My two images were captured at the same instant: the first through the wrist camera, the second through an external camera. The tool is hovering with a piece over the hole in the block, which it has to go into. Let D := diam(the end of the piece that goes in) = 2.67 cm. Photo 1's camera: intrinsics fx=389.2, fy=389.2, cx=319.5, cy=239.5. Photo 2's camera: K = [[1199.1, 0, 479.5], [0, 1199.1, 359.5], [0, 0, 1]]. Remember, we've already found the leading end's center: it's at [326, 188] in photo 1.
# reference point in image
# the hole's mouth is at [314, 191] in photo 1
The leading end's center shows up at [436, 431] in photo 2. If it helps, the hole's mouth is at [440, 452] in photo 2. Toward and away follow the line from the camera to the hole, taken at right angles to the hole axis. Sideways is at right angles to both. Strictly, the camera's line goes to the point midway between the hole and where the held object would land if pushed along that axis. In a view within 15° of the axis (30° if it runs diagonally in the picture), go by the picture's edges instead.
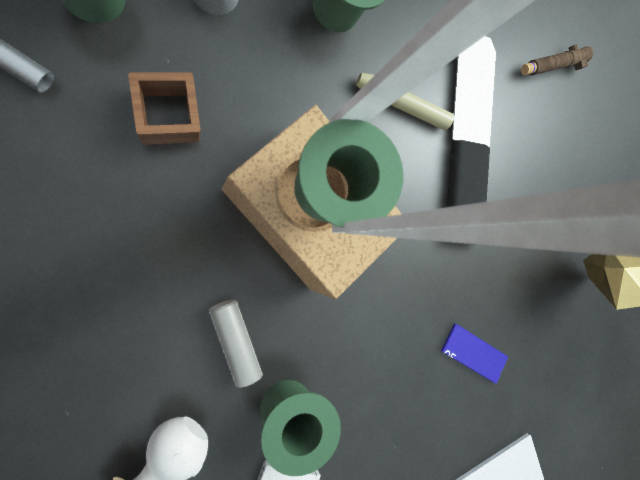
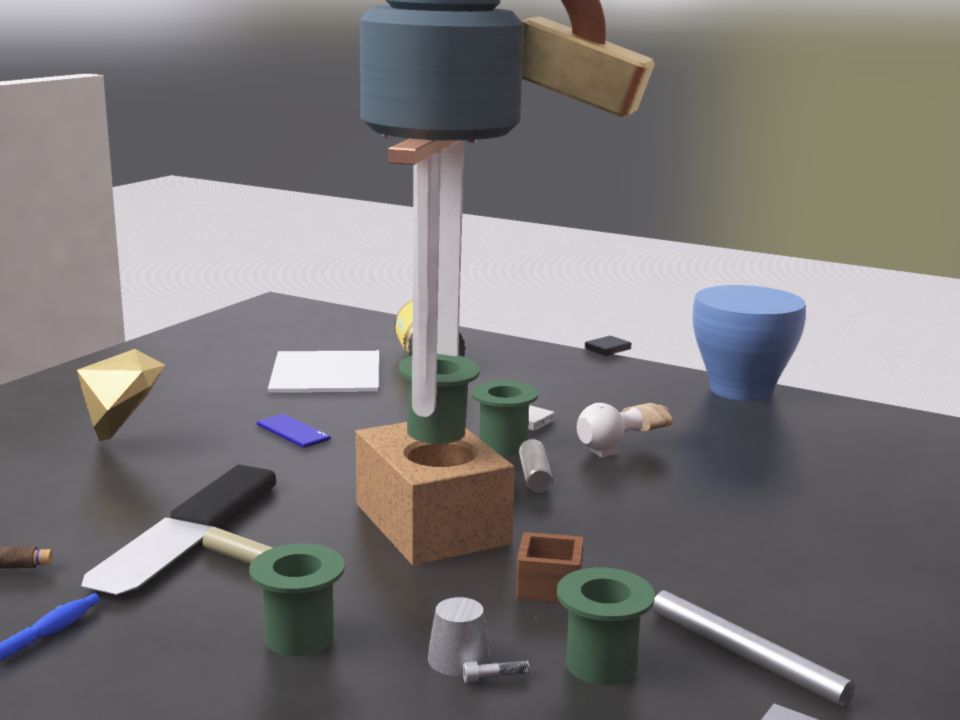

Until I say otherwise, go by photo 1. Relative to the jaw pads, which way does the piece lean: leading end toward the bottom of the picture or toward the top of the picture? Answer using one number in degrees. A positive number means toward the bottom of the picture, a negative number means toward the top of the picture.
1
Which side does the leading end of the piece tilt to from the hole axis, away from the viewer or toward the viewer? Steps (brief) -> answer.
If it were straight, the piece would be seen about 21° from end-on
It's seen about 19° from end-on
Its back end leans 21 - 19 = 2° toward the viewer, so its leading end points away from the viewer
Answer: Away
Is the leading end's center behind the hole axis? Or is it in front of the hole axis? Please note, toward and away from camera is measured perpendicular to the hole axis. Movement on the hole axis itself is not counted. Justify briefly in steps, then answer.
Photo 1: leading end at [326, 188], hole at [314, 191]
Photo 2: leading end at [436, 431], hole at [440, 452]
Let g be the gap along the axis, d the offset away from photo 1's camera, and s the offset downward in photo 1
s ≈ 0.9 mm
In photo 1 it looks 5.1 mm out along the axis: 0.32 g + 0.95 d - 0.01 s = 5.1
In photo 2 it looks 9.2 mm out along the axis: 0.92 g - 0.05 d + 0.39 s = 9.2
Solving: g = 9.7 mm, d = 2.1 mm
Answer: Behind
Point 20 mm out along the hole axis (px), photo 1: [329, 184]
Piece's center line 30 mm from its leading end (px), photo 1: [351, 174]
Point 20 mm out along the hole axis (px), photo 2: [441, 411]
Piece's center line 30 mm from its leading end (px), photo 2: [439, 370]
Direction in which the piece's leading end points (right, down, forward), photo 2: [-0.06, 0.93, 0.35]
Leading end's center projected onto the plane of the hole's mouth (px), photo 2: [436, 451]
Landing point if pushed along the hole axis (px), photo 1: [319, 191]
